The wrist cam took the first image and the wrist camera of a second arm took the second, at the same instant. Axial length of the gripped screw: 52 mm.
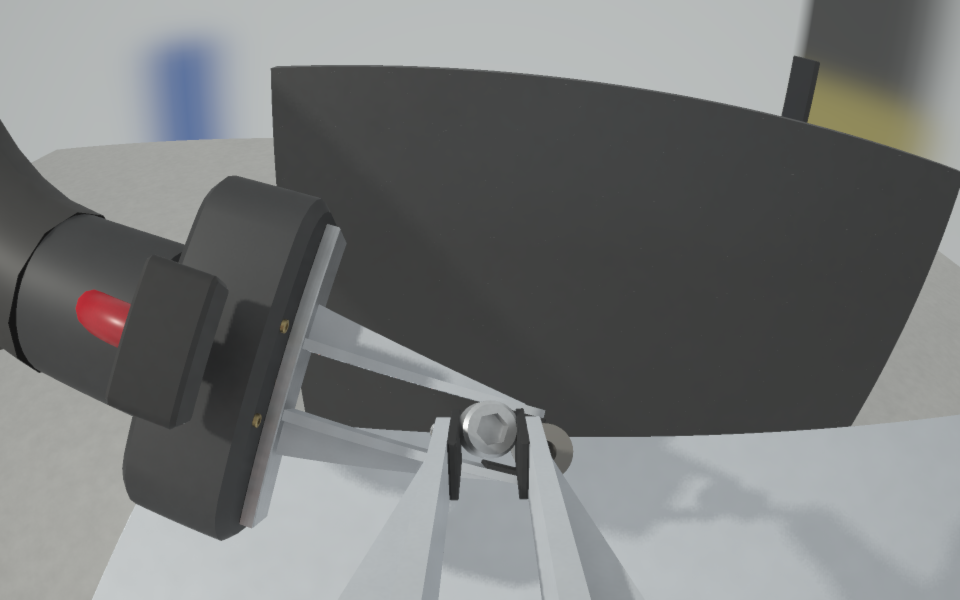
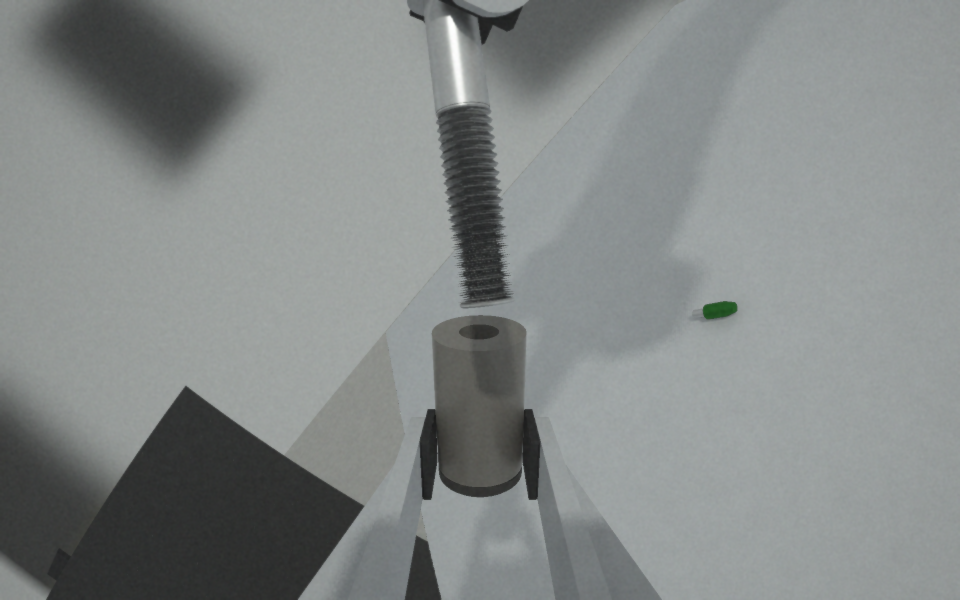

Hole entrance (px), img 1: [544, 452]
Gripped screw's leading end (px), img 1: [442, 432]
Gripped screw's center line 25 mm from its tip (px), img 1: [461, 431]
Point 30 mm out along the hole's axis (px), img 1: [555, 459]
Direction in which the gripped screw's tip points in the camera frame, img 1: [-0.27, 0.25, 0.93]
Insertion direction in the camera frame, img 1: [0.01, 0.22, 0.98]
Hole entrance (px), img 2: [479, 331]
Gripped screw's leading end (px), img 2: [487, 304]
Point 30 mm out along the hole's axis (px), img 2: [477, 187]
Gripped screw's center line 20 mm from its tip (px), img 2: [469, 161]
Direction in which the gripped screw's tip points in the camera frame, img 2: [0.13, 0.99, 0.06]
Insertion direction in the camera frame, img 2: [0.01, 0.95, 0.32]
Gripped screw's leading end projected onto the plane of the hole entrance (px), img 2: [487, 415]
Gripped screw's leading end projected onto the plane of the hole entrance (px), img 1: [446, 430]

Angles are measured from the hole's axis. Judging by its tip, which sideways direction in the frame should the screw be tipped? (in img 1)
Right

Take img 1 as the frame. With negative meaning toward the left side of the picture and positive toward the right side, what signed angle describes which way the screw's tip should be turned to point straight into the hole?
+16°

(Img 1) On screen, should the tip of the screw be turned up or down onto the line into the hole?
up

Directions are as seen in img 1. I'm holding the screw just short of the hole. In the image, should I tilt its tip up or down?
Up

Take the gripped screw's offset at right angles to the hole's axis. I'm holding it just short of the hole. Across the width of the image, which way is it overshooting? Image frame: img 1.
To the left.

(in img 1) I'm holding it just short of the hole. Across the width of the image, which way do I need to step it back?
To the right.

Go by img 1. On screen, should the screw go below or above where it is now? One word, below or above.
below

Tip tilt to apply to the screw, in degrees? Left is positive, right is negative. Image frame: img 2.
+7°
